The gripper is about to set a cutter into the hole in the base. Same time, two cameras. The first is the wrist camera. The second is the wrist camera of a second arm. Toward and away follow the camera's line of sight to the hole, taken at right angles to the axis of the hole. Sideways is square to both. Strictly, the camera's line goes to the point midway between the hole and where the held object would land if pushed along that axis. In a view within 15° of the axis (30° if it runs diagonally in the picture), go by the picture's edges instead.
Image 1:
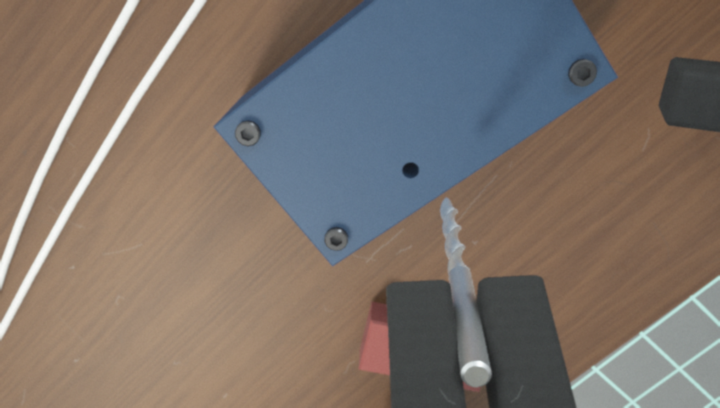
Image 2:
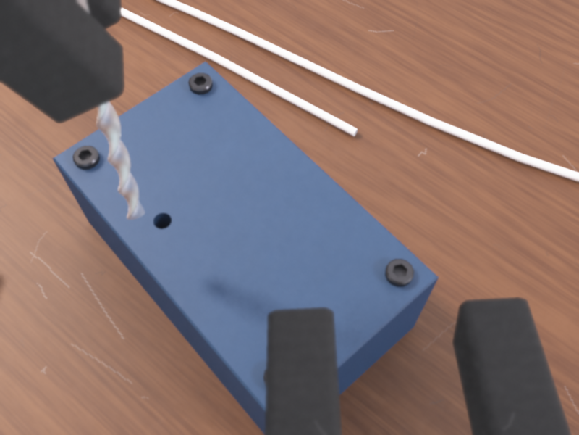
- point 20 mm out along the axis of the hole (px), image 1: [415, 205]
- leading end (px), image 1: [448, 205]
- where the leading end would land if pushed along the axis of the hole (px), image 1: [441, 179]
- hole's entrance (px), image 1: [410, 170]

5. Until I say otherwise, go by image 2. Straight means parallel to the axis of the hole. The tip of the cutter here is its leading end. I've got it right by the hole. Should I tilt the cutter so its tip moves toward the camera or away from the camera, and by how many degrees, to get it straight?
Tip away from the camera, 2°

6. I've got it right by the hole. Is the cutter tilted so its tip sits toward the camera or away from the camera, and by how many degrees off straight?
Tip toward the camera, 2°

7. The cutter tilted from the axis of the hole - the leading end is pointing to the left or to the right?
left

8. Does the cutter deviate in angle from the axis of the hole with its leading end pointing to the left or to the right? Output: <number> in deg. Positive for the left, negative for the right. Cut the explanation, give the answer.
3
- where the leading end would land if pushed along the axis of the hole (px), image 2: [151, 251]
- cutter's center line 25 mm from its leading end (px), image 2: [108, 123]
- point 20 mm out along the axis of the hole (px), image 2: [142, 166]
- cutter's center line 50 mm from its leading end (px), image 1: [471, 348]

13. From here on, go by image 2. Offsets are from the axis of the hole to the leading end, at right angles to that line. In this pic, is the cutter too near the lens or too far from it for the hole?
Too near

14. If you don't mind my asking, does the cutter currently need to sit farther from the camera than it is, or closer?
farther
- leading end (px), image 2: [135, 215]
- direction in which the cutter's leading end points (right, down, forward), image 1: [0.08, -0.33, 0.94]
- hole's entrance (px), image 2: [162, 220]

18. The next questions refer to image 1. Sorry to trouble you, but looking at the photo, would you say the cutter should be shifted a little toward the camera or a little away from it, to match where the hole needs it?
toward

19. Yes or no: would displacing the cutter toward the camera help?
Yes
